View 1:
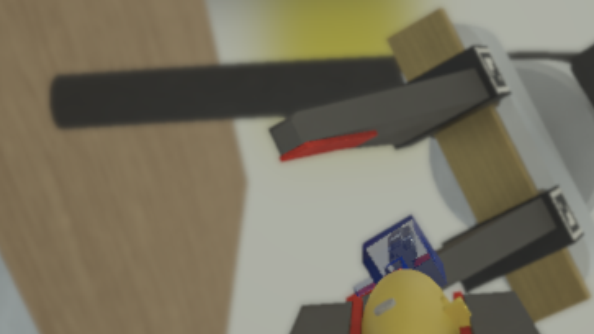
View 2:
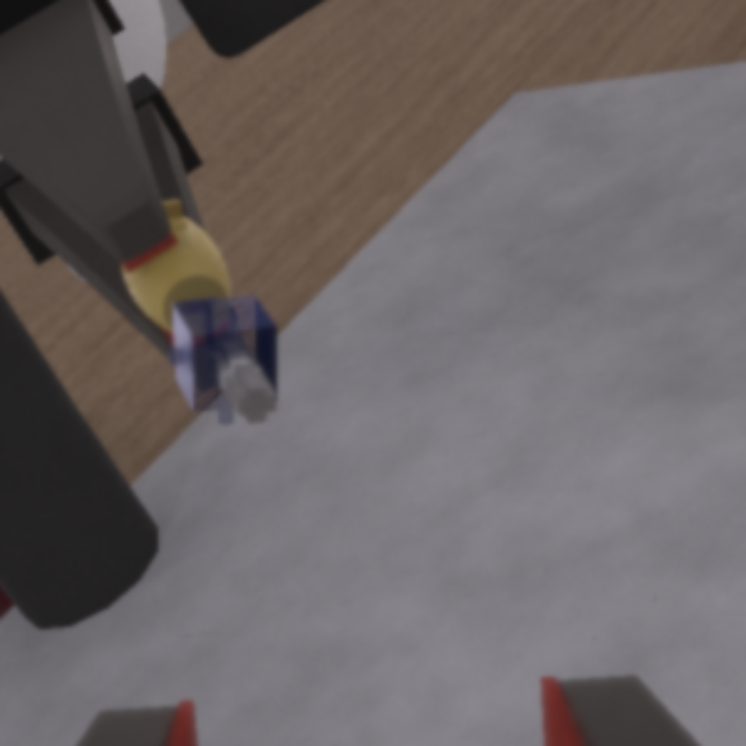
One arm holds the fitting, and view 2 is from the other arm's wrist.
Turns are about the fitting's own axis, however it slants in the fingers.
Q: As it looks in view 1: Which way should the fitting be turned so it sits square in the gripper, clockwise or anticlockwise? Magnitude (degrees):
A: clockwise, 27°
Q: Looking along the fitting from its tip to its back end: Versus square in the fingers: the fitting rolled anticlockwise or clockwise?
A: clockwise
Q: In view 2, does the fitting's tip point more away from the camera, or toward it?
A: toward
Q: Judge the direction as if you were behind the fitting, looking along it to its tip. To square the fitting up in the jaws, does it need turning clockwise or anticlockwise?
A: clockwise
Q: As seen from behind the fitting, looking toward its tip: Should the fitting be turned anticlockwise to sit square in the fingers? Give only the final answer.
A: no
